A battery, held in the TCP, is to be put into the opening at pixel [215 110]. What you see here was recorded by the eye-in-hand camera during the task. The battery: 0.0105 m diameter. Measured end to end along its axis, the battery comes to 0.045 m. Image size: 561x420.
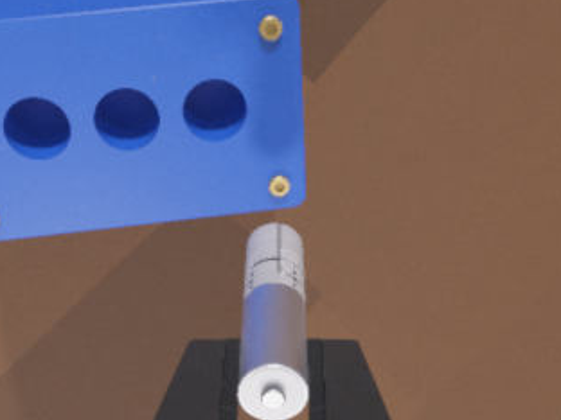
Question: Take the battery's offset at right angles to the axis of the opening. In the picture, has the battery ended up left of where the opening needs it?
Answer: No
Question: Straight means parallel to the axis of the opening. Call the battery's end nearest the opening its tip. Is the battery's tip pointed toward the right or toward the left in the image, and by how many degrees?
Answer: Toward the right, 9°
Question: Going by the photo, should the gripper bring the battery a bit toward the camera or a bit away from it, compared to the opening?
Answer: A bit toward the camera, 21.1 mm.
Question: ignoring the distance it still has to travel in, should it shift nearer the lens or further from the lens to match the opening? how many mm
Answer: nearer the lens, 21.1 mm
